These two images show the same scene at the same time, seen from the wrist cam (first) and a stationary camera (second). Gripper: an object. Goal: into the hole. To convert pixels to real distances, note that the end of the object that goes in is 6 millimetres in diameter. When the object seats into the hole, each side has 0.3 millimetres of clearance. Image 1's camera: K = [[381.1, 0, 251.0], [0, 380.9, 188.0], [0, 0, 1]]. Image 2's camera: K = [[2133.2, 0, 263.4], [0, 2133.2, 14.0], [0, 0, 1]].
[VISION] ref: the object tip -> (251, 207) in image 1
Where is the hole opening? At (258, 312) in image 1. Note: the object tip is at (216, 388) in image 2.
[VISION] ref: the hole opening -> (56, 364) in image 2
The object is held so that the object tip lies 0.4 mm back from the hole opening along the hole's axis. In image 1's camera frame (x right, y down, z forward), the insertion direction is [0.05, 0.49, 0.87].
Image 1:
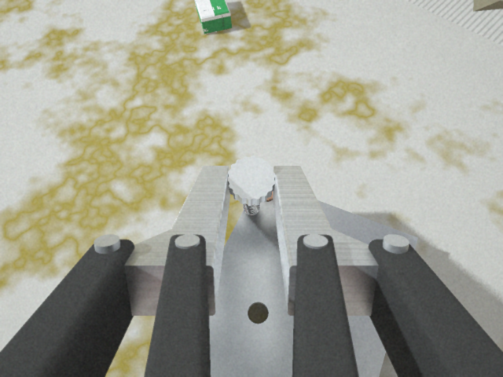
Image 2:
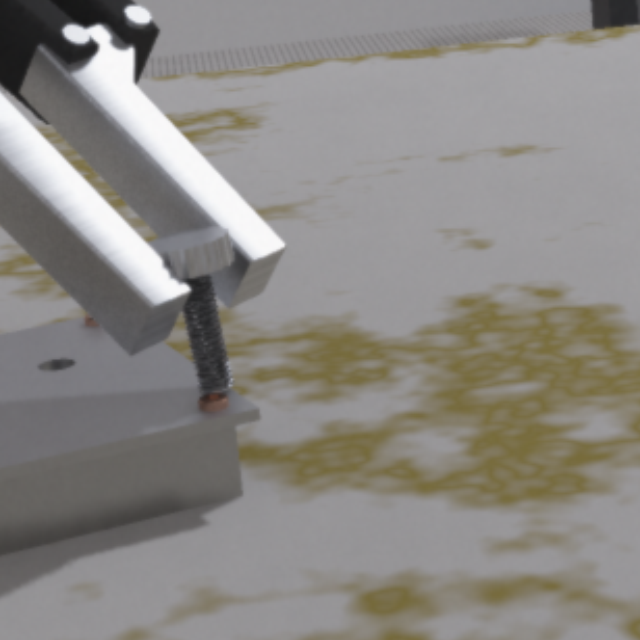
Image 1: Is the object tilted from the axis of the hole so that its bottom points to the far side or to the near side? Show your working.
Bottom at (251, 207)
20 mm back along its center line: (251, 184)
If it were straight, that would be at (247, 179)
The difference has a component of 5.4 px to the near side
At about 2.8 px/mm, that's 5.4 / 2.8 = 1.9 mm
Its upper end leans asin(1.9 / 20) = 5° that way, so its bottom points to the far side
So: far side
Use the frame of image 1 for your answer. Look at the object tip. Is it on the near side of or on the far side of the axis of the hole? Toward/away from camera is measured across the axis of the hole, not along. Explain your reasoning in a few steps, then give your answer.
Image 1: bottom at (251, 207), hole at (258, 312)
Image 2: bottom at (216, 388), hole at (56, 364)
Let g be the gap along the axis, d the offset away from image 1's camera, and s the offset to the right in image 1
s ≈ 2.8 mm
In image 1 it looks 35.2 mm out along the axis: 0.2 g + 0.98 d - 0.06 s = 35.2
In image 2 it looks -7.1 mm out along the axis: 0.96 g - 0.19 d - 0.21 s = -7.1
Solving: g = 0.3 mm, d = 36.0 mm
So: far side
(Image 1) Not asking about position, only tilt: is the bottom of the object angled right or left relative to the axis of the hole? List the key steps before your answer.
Bottom at (251, 207)
20 mm back along its center line: (251, 184)
If it were straight, that would be at (247, 179)
The difference has a component of 2.7 px right
At about 3.25 px/mm, that's 2.7 / 3.25 = 0.8 mm
Its upper end leans asin(0.8 / 20) = 2° that way, so its bottom points left
So: left
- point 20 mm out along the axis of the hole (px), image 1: (255, 297)
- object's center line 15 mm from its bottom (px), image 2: (197, 298)
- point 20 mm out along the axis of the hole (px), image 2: (43, 251)
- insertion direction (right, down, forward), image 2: [0.10, 0.99, 0.14]
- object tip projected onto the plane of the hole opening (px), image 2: (217, 390)
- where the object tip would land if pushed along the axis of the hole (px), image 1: (251, 208)
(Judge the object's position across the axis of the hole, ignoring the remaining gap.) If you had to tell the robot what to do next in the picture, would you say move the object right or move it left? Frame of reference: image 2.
I'd say move it left.
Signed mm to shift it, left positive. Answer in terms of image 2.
25.8 mm
